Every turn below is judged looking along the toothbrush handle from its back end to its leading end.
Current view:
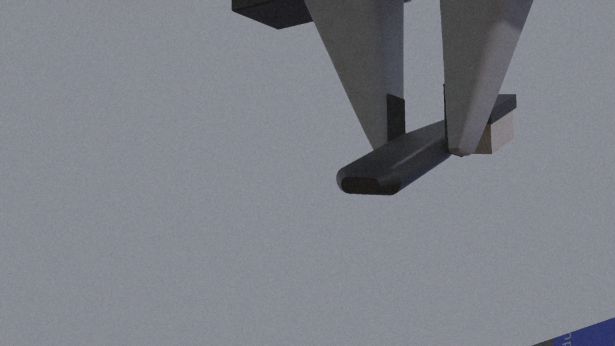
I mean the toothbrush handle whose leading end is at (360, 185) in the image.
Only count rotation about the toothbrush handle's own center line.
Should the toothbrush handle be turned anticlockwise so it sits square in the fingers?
No

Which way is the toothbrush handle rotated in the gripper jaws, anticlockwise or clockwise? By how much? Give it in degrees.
Anticlockwise, 9°

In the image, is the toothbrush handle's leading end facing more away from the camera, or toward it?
Toward
